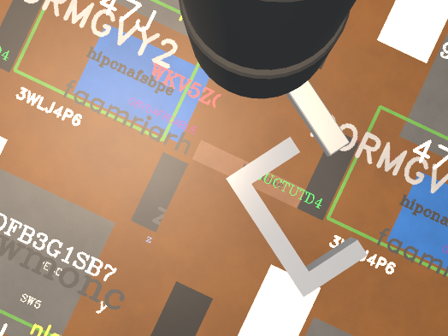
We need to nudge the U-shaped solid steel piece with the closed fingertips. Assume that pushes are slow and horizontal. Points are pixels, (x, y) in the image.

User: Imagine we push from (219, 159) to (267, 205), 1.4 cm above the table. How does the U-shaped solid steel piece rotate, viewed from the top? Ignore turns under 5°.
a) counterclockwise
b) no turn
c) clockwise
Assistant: b
